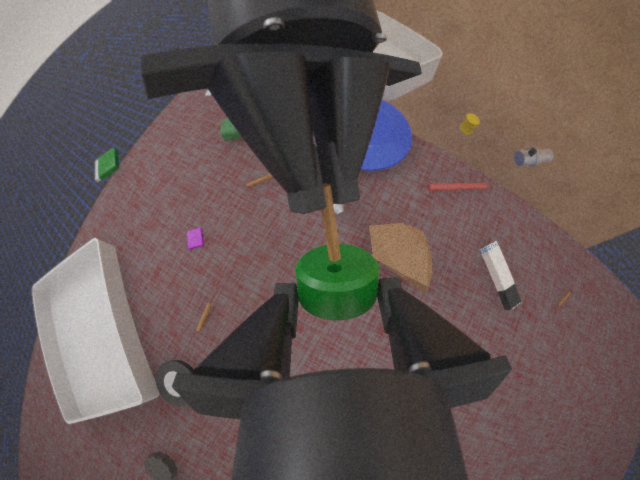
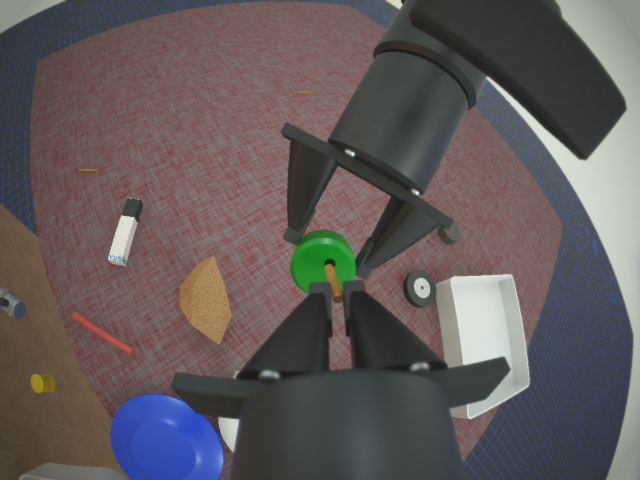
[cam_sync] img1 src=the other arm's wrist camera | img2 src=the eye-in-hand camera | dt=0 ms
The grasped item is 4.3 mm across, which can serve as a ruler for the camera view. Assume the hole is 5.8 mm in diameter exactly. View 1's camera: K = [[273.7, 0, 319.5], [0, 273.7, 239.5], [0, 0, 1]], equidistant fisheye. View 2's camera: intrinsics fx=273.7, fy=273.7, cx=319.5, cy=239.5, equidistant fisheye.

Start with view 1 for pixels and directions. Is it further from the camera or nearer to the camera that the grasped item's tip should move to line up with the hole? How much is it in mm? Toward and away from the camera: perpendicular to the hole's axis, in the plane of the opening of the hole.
1 mm nearer
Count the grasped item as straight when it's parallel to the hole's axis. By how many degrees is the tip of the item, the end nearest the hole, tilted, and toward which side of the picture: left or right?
6° to the right
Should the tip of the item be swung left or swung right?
It should be swung left.
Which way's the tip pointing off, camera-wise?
Away from the camera.
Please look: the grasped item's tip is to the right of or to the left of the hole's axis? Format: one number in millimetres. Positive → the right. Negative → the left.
0
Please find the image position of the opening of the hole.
(334, 268)
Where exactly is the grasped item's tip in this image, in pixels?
(335, 258)
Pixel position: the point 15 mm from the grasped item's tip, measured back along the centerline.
(329, 223)
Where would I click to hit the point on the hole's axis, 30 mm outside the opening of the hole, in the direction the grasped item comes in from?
(332, 190)
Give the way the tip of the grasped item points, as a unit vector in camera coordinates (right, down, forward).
[0.15, 0.85, 0.50]
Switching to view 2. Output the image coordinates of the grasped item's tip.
(328, 267)
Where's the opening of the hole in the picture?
(329, 264)
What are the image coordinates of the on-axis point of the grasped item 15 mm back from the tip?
(333, 282)
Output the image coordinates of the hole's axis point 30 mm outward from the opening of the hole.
(331, 295)
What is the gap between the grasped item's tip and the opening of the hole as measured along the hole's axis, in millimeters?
4
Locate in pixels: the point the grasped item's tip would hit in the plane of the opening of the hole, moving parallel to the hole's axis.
(328, 264)
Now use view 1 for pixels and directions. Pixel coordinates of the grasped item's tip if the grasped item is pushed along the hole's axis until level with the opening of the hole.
(335, 267)
